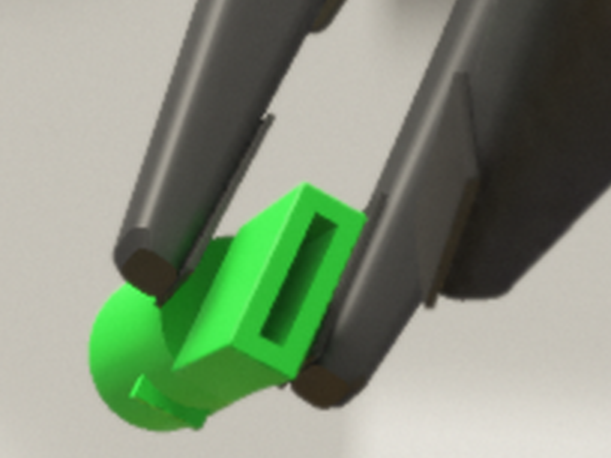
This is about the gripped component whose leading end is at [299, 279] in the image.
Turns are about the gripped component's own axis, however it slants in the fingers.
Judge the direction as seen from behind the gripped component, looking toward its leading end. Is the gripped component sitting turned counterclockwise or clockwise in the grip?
Clockwise
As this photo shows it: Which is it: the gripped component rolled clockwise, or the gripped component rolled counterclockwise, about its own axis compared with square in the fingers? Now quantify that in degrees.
Counterclockwise, 6°
